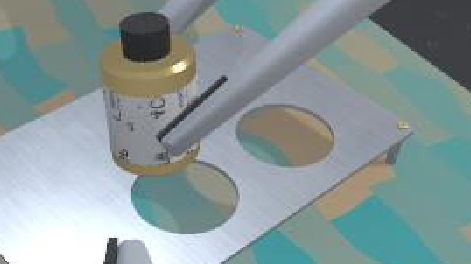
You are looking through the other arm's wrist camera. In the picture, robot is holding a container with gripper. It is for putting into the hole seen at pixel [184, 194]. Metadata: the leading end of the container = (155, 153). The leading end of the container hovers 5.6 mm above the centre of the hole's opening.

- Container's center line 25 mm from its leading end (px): (151, 105)
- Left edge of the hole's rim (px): (131, 192)
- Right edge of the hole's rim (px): (238, 196)
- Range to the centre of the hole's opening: 30.6 cm
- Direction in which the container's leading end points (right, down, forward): [0.07, 0.76, 0.64]
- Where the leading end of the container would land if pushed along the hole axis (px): (155, 162)
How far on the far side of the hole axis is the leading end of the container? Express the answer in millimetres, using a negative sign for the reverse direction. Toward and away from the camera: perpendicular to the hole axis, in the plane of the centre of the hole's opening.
20
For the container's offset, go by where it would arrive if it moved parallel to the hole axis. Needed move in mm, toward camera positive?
20 mm
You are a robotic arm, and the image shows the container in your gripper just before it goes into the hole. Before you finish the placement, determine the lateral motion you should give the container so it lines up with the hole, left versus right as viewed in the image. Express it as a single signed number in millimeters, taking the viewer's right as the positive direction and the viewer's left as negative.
+13 mm
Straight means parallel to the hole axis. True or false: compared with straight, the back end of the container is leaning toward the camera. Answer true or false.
false
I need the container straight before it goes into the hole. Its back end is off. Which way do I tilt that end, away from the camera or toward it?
Toward the camera.
